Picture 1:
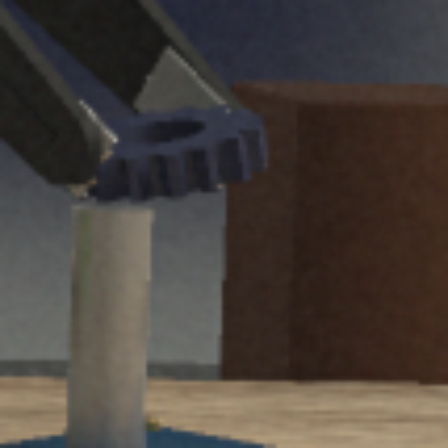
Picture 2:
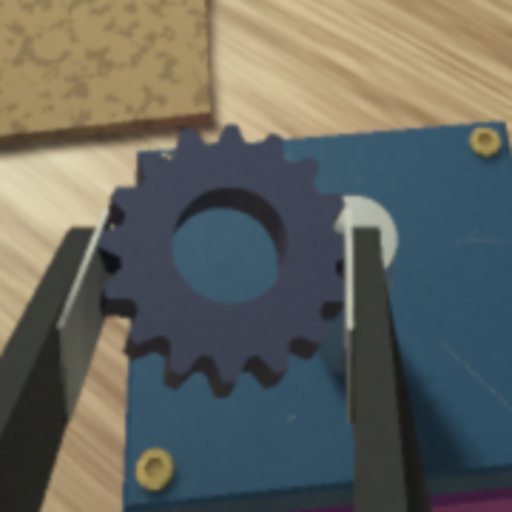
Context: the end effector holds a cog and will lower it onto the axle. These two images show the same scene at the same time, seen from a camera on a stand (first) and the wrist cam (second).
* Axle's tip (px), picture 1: (112, 207)
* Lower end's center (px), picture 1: (166, 174)
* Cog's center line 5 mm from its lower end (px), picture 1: (162, 147)
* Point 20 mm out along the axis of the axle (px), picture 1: (117, 89)
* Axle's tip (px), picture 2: (352, 237)
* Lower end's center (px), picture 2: (222, 263)
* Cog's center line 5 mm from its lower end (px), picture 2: (228, 250)
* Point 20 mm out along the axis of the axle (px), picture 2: (354, 177)
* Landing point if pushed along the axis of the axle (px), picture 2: (225, 274)
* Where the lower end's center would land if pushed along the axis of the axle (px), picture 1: (165, 199)

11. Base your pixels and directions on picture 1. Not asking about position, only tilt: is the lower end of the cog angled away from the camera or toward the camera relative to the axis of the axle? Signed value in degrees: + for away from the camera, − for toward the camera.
9

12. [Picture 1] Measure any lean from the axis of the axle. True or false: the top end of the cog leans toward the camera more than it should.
True

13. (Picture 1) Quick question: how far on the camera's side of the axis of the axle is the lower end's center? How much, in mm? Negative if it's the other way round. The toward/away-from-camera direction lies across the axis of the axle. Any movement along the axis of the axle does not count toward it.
-17.1

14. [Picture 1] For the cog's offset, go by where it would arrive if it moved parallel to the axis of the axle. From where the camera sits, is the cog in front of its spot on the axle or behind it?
behind

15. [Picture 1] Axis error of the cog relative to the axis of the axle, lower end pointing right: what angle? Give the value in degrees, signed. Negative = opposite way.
10

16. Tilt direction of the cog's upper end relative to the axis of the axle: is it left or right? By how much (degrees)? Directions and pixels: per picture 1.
10° left
